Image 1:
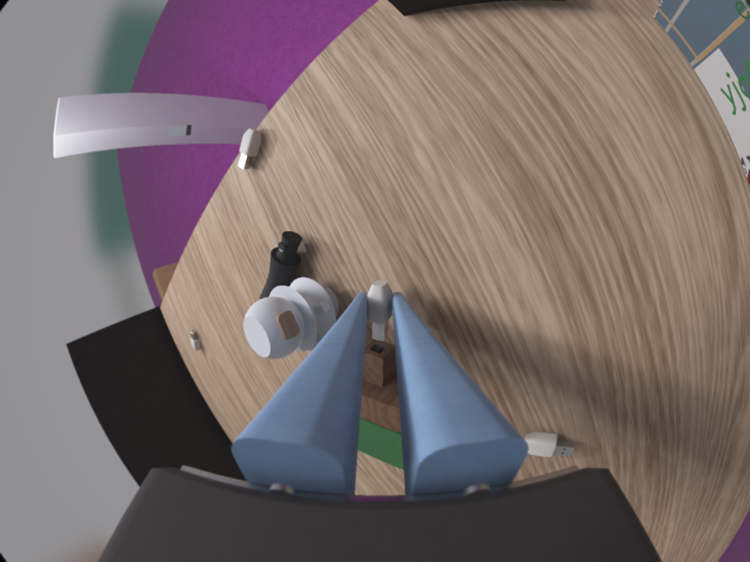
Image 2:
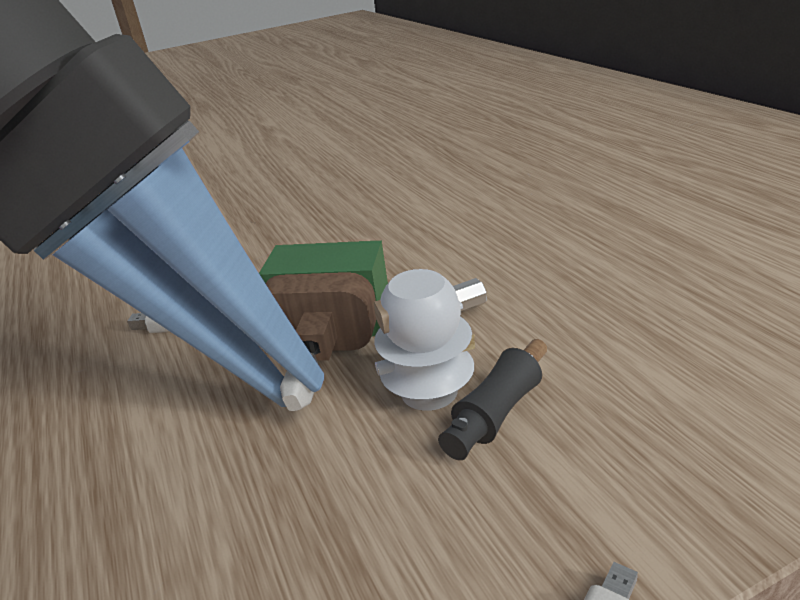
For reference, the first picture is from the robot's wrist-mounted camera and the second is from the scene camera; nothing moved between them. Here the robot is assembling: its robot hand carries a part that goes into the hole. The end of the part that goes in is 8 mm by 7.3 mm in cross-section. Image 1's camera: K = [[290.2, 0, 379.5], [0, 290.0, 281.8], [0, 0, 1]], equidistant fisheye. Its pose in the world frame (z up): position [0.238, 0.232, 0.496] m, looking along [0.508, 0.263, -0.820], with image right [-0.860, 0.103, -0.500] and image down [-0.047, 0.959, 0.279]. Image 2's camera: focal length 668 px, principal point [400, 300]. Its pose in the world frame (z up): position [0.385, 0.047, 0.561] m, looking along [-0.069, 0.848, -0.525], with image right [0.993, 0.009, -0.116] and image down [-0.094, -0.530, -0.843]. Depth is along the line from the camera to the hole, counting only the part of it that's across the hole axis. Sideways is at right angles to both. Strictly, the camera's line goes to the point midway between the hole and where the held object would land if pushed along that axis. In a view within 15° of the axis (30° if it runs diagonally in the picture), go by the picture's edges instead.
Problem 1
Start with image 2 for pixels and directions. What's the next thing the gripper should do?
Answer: Twist the part 13° clockwise, as seen from its rear end. Move the part 1.0 mm left and 2.0 mm toward the camera. Then guide it straight in.
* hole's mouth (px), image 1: [378, 348]
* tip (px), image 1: [380, 337]
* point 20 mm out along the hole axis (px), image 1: [378, 316]
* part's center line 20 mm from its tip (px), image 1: [380, 304]
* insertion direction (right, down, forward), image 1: [0.00, 0.95, 0.32]
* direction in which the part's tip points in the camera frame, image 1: [0.01, 0.95, 0.32]
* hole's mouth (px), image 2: [311, 347]
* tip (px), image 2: [309, 359]
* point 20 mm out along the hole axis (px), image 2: [301, 373]
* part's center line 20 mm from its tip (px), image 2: [298, 385]
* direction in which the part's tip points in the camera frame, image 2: [0.12, -0.53, 0.84]
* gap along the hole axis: 6.1 mm
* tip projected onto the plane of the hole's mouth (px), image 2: [312, 351]
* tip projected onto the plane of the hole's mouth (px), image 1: [380, 346]
